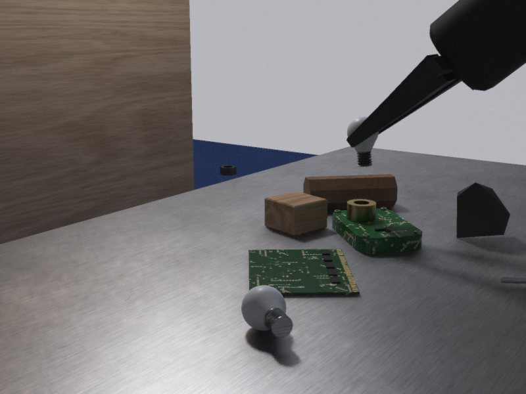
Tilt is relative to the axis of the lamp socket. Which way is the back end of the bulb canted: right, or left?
It's canted left.
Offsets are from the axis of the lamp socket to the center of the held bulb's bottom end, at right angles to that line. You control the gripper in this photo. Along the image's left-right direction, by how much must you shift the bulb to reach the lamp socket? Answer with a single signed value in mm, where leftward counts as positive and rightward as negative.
+1.5 mm
